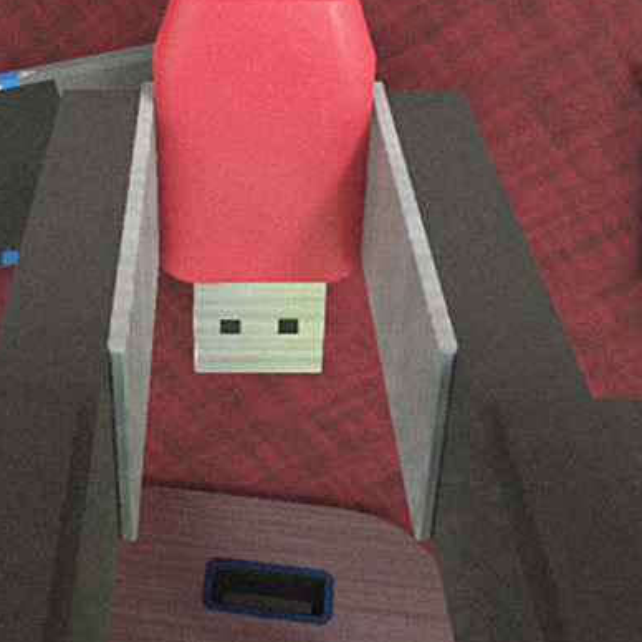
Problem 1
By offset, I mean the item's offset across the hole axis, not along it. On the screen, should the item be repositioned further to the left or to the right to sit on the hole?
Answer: It should be repositioned further to the right.
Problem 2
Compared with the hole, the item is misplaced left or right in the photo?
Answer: Left
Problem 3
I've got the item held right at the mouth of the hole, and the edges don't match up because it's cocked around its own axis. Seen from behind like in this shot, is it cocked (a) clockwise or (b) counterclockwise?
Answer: b
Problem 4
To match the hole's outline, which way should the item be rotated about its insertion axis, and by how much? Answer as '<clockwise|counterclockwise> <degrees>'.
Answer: clockwise 8
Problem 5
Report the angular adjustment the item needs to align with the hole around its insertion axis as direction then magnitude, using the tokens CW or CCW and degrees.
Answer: CW 8
